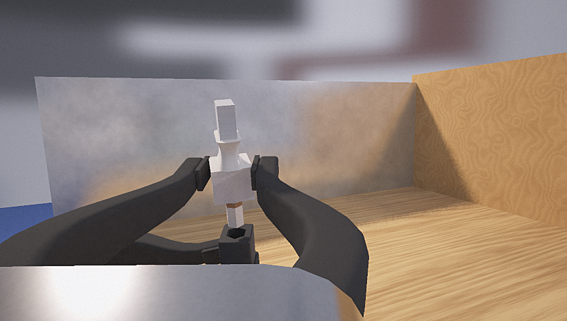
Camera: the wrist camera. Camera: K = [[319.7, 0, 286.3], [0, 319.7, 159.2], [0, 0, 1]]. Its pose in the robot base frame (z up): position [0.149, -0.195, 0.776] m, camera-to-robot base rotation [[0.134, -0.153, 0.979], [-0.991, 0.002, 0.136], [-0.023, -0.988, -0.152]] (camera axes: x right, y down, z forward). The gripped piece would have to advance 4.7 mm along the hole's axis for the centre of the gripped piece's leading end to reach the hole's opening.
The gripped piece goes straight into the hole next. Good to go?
Not yet. Twist the gripped piece 17° clockwise, as seen from its tail end. Then push it straight in.
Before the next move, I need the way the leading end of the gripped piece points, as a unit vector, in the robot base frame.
[0.22, 0.03, -0.98]
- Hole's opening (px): [236, 232]
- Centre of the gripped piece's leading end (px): [235, 223]
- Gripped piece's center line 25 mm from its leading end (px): [230, 169]
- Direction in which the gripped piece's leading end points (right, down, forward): [0.03, 0.93, 0.36]
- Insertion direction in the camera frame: [0.03, 0.93, 0.36]
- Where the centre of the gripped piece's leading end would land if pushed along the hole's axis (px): [236, 233]
